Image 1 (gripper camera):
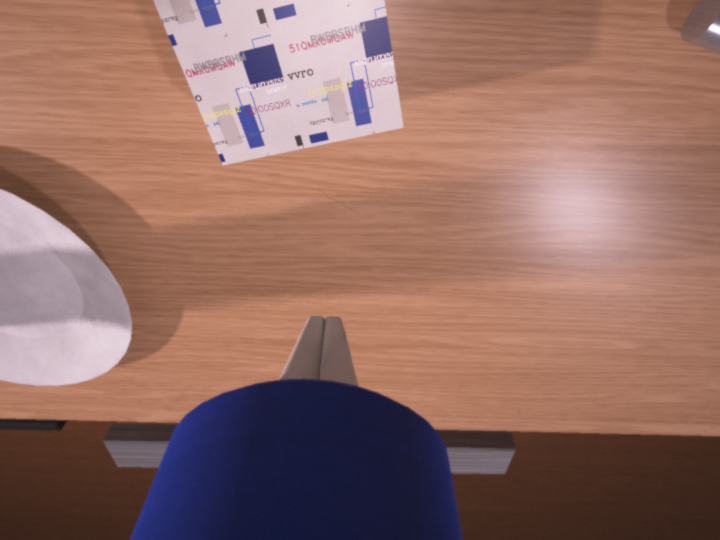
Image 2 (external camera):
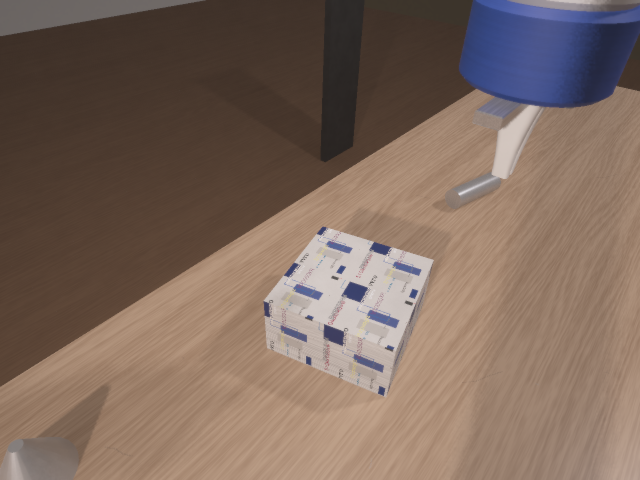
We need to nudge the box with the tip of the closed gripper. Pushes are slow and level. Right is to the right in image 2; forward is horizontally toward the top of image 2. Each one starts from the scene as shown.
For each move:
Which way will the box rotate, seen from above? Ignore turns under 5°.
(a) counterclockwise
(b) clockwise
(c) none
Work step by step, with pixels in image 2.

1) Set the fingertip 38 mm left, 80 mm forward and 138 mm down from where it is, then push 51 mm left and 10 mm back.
Center of mass: (351, 303)
Path: (387, 262) to (330, 269)
Looking along the push, its line passes 46 mm right of the center of mass.
Pushing on the right turns it counterclockwise.
Answer: a

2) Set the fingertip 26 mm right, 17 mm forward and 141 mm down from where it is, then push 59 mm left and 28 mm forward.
Center of mass: (351, 303)
Path: (477, 320) to (398, 293)
Looking along the push, its line passes 34 mm right of the center of mass.
Pushing on the right turns it counterclockwise.
Answer: a

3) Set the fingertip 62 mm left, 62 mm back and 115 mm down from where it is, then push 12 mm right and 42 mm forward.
Center of mass: (351, 303)
Path: (380, 387) to (391, 333)
Looking along the push, its line passes 35 mm right of the center of mass.
Pushing on the right turns it counterclockwise.
Answer: a

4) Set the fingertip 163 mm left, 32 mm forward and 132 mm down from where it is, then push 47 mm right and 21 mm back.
Center of mass: (351, 303)
Path: (238, 293) to (296, 314)
Looking along the push, its line passes 31 mm right of the center of mass.
Pushing on the right turns it counterclockwise.
Answer: a
